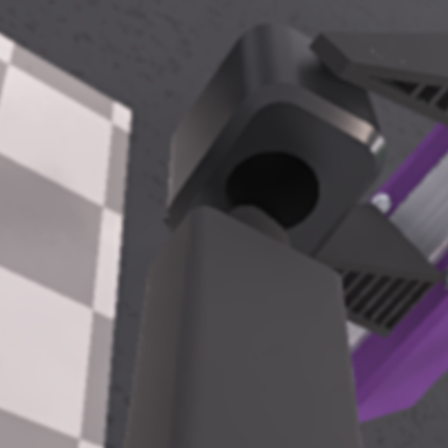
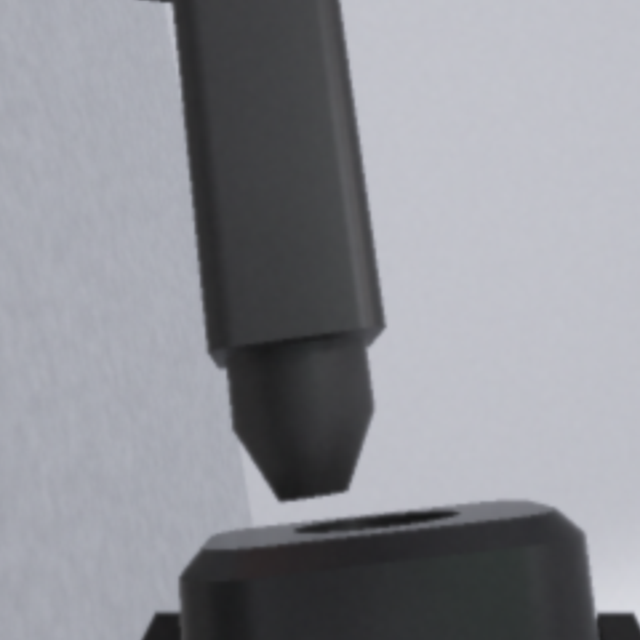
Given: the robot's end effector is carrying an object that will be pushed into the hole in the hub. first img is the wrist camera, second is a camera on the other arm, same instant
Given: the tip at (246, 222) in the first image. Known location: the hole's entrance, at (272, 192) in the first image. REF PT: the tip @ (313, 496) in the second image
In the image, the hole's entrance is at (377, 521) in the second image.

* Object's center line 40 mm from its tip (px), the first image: (245, 437)
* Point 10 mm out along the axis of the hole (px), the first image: (276, 231)
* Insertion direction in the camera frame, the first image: [-0.07, -0.45, 0.89]
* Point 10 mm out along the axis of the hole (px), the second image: (366, 398)
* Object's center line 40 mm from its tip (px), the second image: (260, 49)
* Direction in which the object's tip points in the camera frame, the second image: [0.15, 0.95, -0.26]
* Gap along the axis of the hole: 2 mm
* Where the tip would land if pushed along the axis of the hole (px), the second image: (316, 527)
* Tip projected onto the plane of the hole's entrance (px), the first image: (245, 213)
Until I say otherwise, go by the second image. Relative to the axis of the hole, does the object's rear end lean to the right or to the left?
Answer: Left
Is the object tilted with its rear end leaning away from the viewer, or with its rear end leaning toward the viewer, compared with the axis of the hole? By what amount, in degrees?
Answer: Away, 1 degree
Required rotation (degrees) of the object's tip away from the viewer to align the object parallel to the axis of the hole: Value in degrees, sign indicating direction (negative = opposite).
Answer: +1
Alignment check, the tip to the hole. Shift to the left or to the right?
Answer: Right
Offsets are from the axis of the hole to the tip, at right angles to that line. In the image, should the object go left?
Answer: No
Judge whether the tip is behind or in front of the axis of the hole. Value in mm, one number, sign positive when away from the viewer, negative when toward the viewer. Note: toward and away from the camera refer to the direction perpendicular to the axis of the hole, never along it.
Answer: +1
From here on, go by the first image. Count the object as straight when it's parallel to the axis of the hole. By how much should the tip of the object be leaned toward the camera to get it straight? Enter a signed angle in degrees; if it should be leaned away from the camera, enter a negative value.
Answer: -2°
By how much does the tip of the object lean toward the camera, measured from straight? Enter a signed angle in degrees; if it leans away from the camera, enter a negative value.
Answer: 2°
